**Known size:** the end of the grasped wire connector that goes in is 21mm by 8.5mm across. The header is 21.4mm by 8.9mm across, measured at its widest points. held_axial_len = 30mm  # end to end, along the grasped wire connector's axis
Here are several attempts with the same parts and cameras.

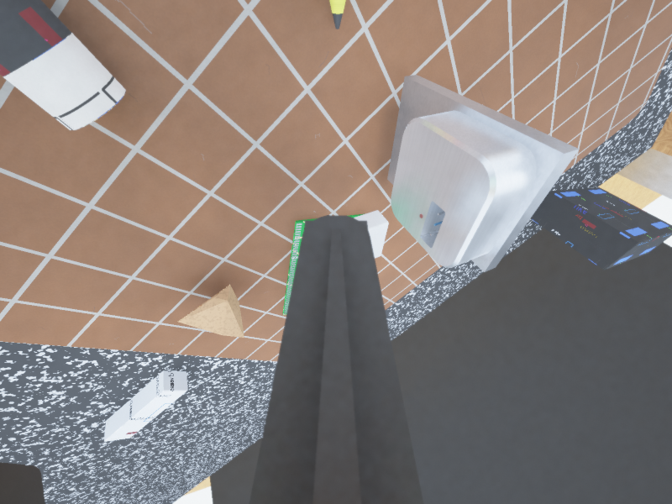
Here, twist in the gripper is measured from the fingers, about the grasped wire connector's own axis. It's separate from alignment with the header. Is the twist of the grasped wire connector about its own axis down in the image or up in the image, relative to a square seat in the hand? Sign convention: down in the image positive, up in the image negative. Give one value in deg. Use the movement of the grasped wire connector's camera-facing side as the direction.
2
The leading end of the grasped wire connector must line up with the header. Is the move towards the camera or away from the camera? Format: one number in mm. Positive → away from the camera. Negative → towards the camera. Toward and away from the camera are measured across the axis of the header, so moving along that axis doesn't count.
-4
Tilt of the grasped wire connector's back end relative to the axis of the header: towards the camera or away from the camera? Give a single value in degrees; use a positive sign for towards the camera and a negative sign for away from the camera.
1
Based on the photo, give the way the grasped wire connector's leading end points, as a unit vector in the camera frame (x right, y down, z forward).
[0.90, -0.32, 0.30]

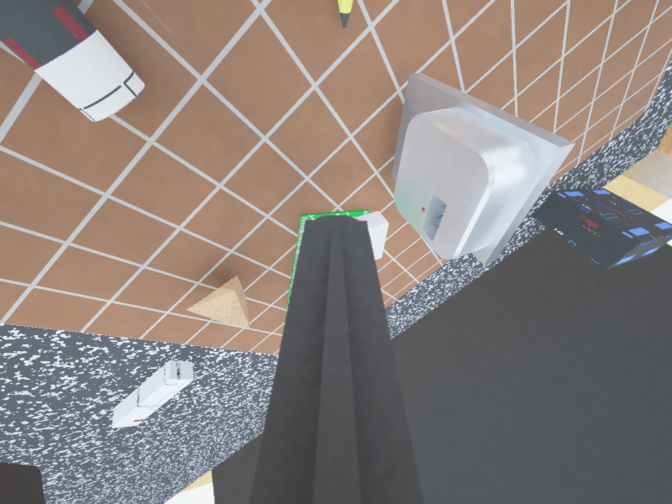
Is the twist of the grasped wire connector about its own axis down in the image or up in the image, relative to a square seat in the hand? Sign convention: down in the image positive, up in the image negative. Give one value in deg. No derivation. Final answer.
0
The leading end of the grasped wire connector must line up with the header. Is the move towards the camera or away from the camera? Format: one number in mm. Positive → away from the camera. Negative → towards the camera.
0
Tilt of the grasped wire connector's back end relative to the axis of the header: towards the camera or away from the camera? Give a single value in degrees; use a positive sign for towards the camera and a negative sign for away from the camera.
0
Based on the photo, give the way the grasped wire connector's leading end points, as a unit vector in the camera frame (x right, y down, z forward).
[0.92, -0.29, 0.27]

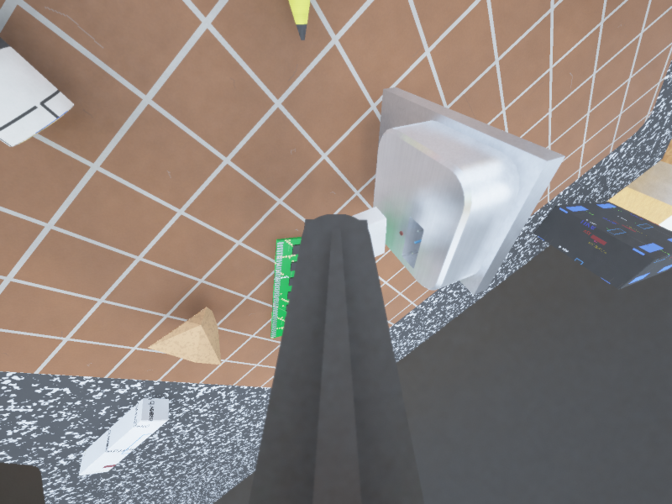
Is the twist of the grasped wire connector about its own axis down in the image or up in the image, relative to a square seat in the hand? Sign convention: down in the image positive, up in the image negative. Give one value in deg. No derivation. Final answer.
0
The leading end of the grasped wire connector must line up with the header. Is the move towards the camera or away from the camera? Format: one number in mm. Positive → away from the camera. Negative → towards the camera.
-7
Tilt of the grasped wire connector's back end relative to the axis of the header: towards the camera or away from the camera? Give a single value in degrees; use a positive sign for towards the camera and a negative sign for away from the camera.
-5
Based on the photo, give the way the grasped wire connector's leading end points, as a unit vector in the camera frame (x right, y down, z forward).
[0.91, -0.37, 0.19]

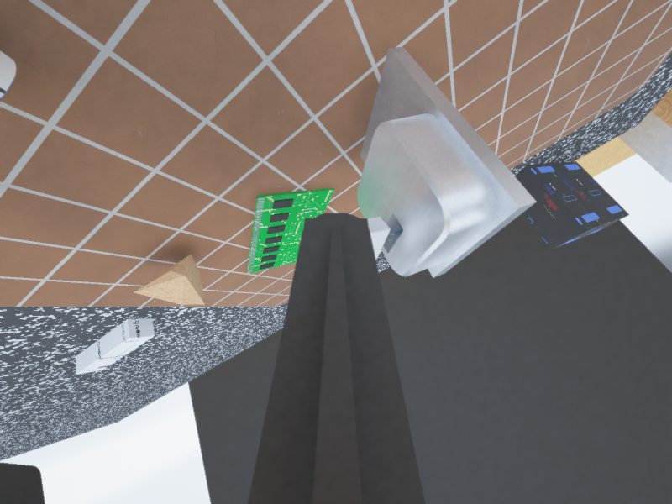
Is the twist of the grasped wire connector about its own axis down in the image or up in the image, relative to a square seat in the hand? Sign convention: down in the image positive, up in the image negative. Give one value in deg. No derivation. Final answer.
4
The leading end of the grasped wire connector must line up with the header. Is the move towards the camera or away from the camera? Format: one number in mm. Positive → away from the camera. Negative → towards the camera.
-2
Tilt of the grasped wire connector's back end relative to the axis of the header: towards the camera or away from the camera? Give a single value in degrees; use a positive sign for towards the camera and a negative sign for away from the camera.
11
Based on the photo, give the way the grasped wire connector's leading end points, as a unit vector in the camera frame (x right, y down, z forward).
[0.87, -0.19, 0.45]

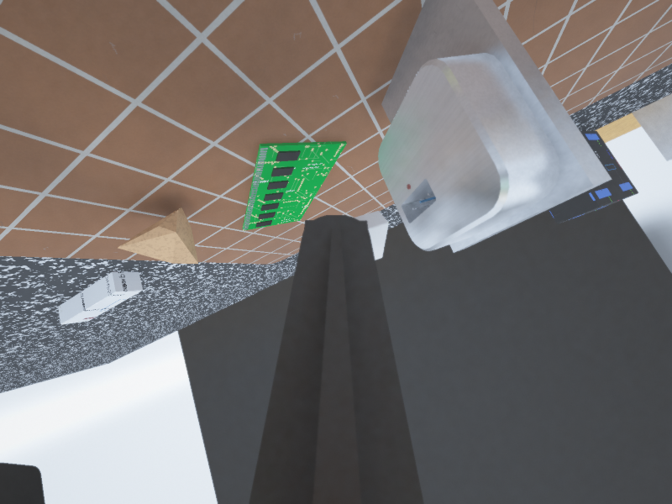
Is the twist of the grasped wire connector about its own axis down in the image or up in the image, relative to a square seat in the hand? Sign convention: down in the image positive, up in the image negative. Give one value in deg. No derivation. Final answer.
0
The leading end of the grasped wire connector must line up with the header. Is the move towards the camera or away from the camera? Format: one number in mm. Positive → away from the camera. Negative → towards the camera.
-14
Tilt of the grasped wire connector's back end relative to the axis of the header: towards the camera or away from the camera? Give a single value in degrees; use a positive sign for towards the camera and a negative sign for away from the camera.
-1
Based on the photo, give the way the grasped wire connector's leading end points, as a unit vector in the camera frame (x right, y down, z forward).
[0.92, -0.29, 0.25]

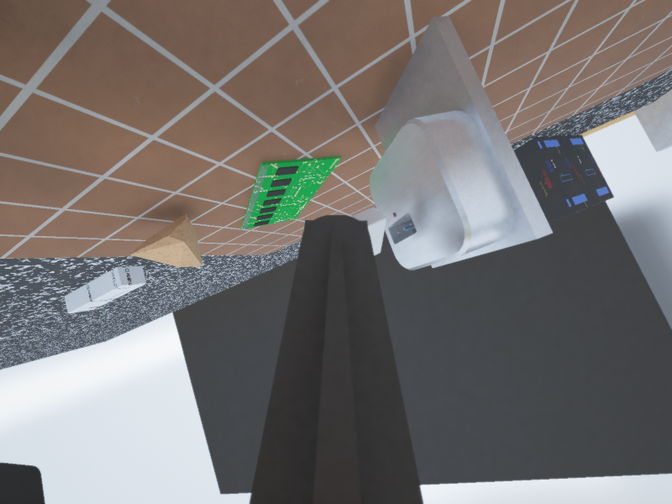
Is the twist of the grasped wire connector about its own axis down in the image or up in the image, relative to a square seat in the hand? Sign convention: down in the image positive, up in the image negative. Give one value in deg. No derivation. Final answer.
0
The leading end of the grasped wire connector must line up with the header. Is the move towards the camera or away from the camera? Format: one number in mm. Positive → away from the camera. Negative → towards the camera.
0
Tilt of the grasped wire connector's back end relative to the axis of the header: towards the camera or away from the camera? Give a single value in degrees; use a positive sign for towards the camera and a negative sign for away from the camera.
5
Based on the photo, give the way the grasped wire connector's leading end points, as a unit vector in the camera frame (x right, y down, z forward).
[0.85, -0.39, 0.35]

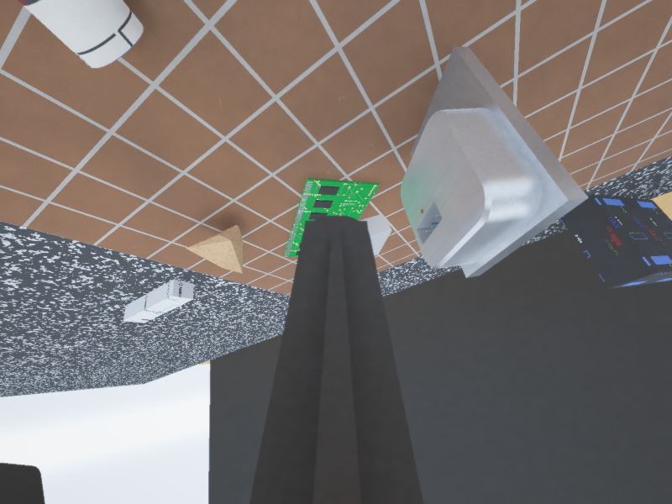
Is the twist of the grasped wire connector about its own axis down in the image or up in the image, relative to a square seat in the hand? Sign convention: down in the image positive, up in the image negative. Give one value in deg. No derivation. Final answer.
16
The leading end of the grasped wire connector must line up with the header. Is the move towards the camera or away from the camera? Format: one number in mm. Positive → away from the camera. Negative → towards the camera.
1
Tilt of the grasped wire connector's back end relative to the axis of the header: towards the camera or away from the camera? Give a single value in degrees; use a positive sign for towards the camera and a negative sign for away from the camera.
7
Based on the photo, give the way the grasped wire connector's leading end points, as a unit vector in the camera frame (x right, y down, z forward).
[0.92, -0.29, 0.27]

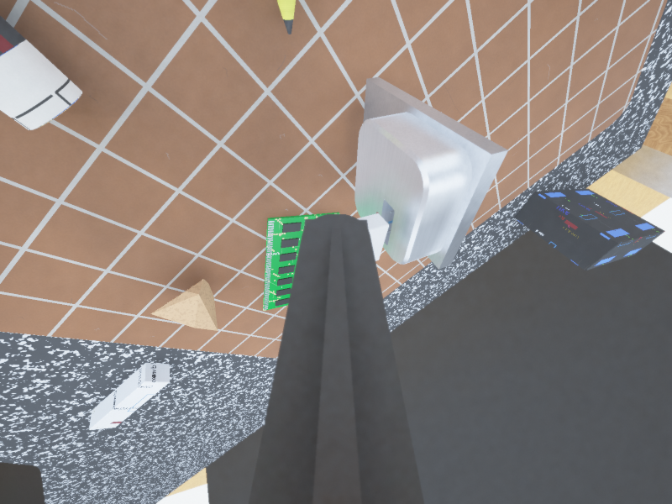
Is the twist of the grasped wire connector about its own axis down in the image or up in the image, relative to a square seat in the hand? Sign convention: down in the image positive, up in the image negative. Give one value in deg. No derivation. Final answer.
0
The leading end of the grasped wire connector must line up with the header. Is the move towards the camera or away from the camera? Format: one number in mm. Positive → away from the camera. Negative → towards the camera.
4
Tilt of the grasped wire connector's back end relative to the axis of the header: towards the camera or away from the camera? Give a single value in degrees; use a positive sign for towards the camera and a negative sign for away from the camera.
6
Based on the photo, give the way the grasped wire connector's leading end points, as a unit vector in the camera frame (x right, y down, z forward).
[0.89, -0.26, 0.37]
